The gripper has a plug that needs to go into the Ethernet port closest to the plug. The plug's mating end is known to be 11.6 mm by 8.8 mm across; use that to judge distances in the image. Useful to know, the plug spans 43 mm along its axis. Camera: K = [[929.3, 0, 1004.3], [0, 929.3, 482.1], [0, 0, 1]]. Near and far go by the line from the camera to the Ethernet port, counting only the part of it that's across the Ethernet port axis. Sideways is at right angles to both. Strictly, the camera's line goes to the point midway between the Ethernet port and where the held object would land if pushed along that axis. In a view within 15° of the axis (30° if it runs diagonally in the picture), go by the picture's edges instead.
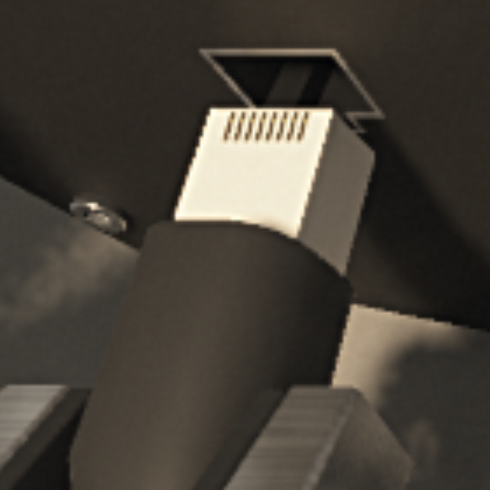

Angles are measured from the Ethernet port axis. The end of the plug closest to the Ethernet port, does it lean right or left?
It leans left.

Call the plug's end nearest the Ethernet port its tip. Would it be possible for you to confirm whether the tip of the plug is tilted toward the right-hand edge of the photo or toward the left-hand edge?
It is tilted toward the left-hand edge.

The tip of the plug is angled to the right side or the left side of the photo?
It is angled to the left side.

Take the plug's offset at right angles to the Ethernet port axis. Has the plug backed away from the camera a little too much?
Yes

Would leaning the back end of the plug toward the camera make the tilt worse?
No

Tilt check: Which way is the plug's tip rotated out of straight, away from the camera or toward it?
The tip is rotated 5° toward the camera.

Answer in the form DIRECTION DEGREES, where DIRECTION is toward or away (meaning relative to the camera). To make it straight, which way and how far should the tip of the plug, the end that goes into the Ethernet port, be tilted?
away 5

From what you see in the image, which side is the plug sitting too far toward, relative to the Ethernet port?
The right
